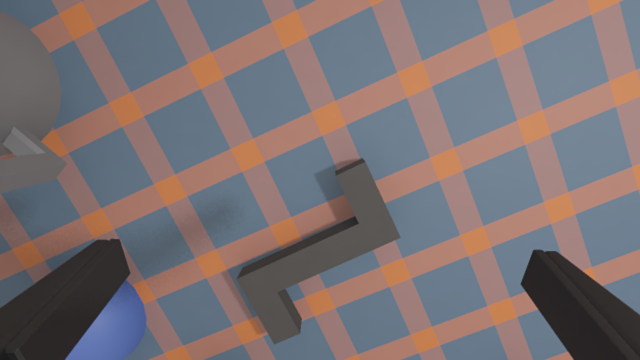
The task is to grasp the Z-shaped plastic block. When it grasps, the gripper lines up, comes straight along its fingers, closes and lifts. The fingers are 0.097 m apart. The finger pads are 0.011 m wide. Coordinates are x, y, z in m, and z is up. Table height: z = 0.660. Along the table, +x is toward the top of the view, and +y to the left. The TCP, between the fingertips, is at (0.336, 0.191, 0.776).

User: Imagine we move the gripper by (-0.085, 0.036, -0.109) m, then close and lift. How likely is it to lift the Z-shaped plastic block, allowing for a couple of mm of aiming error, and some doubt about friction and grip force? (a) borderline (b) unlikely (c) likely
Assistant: c
